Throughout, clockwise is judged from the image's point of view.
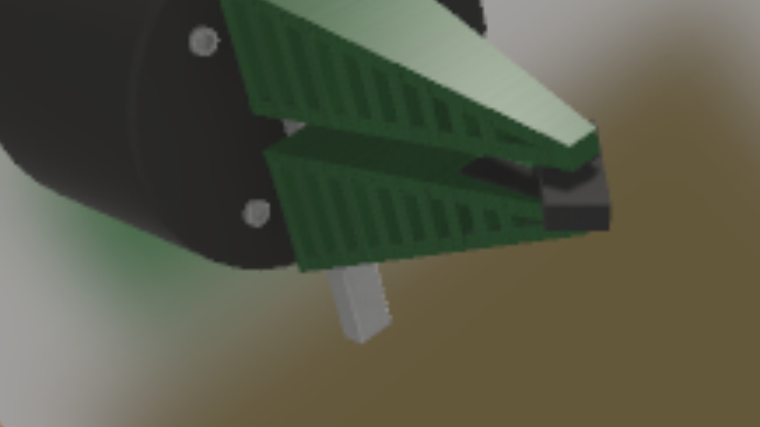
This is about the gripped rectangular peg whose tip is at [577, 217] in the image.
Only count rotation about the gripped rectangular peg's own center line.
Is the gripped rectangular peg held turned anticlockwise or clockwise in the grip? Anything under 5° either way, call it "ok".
clockwise
